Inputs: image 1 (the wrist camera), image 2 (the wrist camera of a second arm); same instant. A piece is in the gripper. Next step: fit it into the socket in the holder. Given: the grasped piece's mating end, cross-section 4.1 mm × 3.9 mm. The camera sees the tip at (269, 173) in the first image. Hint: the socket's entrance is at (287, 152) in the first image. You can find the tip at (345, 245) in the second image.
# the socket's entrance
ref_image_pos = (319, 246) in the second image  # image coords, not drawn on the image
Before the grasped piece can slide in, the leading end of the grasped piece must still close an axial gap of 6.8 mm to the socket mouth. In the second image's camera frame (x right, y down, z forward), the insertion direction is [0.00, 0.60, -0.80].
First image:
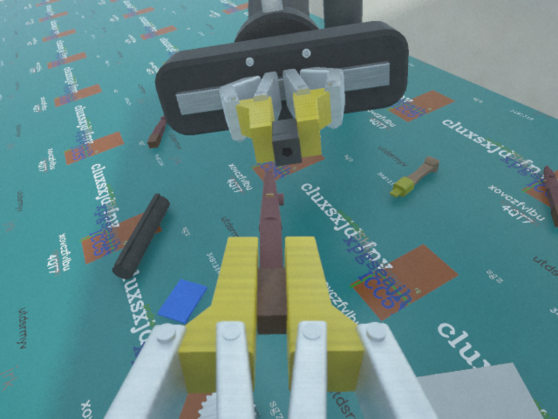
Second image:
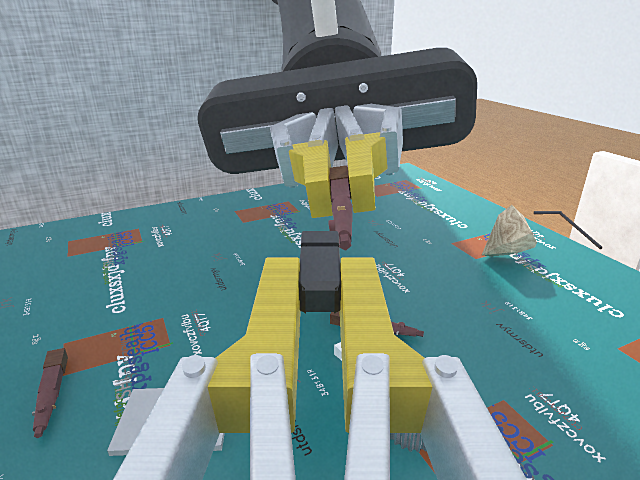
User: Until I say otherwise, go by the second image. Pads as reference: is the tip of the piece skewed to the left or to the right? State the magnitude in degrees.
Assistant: right, 1°
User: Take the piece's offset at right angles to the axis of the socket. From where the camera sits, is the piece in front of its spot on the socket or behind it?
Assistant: behind
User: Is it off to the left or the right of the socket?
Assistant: right
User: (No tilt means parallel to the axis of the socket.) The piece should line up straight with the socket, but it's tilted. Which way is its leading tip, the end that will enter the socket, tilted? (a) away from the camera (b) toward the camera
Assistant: b
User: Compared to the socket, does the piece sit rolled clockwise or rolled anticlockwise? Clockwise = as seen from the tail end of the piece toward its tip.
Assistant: clockwise
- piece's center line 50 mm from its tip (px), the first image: (271, 272)
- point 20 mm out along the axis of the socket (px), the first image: (289, 175)
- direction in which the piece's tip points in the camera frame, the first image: [-0.03, -0.69, 0.72]
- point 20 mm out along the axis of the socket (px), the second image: (319, 210)
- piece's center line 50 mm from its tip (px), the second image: (340, 191)
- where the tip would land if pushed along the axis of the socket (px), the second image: (345, 258)
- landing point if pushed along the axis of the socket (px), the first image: (269, 165)
